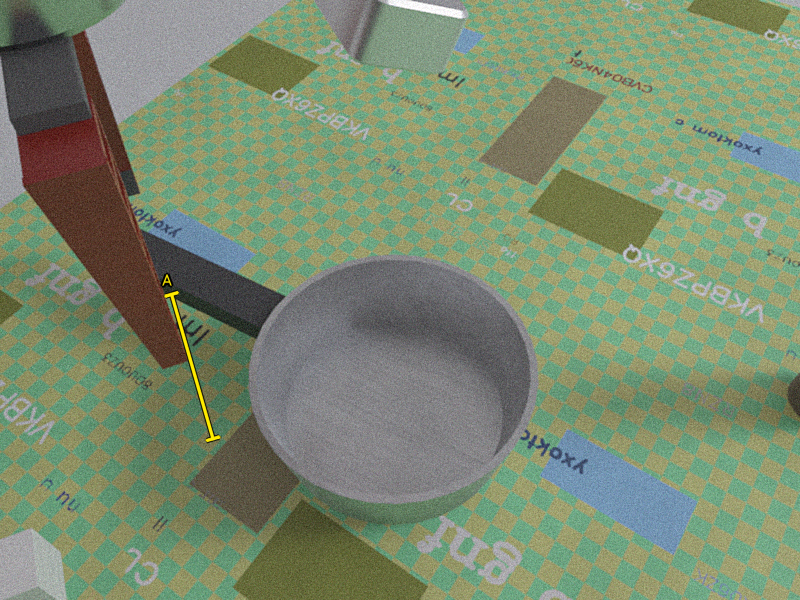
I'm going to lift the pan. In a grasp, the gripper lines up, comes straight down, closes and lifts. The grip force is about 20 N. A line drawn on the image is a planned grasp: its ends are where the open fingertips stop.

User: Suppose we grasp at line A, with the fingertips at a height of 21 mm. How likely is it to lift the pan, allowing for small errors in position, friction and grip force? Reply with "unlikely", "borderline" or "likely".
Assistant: unlikely
